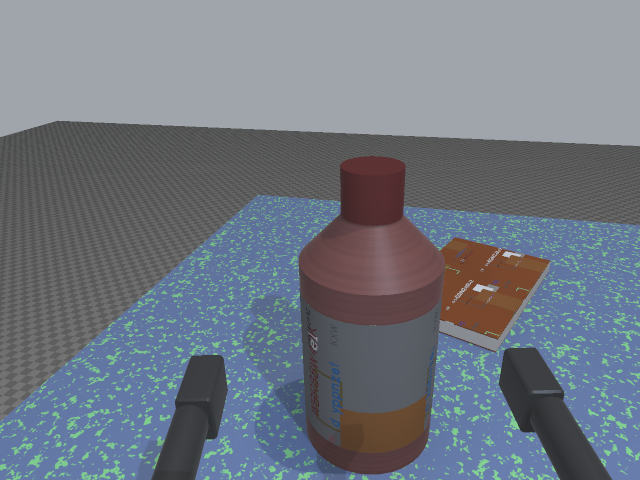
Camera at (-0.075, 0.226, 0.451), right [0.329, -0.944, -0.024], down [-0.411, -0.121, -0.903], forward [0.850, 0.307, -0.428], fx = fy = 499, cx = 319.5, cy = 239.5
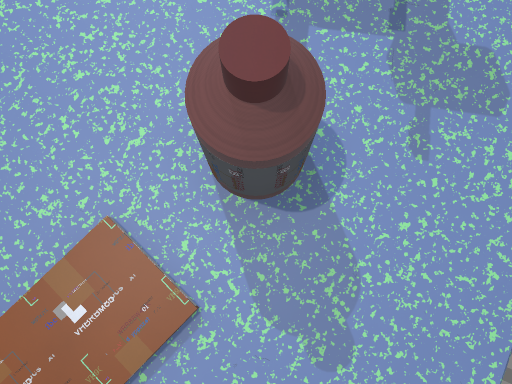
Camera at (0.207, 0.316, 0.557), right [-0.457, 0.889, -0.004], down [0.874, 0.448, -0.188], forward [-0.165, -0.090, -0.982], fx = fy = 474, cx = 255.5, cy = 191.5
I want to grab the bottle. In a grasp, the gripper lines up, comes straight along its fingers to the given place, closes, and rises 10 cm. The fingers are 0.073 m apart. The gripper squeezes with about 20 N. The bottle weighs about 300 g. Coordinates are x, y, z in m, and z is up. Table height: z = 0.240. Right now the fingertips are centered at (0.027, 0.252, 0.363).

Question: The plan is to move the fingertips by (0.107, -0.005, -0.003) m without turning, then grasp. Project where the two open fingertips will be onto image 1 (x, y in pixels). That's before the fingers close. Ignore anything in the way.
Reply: (353, 228) and (517, 224)

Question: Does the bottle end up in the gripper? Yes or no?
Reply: No

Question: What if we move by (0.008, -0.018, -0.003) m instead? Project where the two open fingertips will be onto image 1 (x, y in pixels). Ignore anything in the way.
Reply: (300, 378) and (571, 371)

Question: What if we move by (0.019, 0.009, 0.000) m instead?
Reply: (229, 327) and (470, 321)

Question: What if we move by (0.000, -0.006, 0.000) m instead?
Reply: (247, 378) and (526, 372)

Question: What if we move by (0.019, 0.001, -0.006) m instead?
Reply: (257, 347) and (497, 342)
